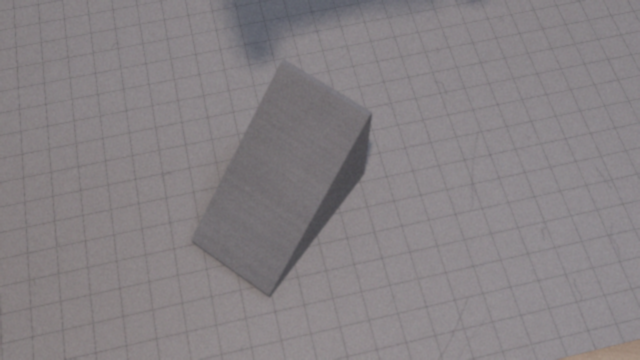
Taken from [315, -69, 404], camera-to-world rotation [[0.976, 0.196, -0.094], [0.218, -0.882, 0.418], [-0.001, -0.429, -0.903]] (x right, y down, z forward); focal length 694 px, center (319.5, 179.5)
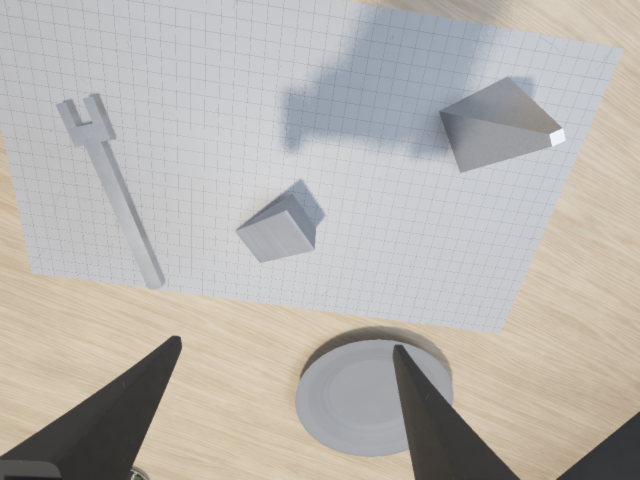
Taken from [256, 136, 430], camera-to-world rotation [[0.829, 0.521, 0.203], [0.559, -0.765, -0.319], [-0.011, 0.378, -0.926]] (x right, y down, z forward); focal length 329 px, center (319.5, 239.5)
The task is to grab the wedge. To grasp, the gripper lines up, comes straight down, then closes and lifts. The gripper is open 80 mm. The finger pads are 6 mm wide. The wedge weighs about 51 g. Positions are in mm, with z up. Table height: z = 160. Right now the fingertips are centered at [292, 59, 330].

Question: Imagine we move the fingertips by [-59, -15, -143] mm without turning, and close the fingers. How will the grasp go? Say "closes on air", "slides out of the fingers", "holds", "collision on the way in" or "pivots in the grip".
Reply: collision on the way in

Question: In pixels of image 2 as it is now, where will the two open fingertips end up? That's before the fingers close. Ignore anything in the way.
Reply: [177, 193] and [282, 198]

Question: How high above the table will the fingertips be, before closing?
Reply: 27 mm

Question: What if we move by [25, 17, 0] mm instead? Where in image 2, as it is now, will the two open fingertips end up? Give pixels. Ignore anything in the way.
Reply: [262, 342] and [474, 351]

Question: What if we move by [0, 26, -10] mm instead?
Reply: [221, 278] and [431, 286]

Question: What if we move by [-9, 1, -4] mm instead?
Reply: [165, 323] and [374, 331]

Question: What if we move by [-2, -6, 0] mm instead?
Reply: [169, 349] and [378, 357]

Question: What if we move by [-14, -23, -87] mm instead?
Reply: [200, 265] and [326, 270]

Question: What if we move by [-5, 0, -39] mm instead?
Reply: [204, 283] and [369, 290]

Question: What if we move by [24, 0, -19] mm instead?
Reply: [247, 338] and [426, 345]

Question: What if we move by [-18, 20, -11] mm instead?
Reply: [172, 264] and [383, 273]
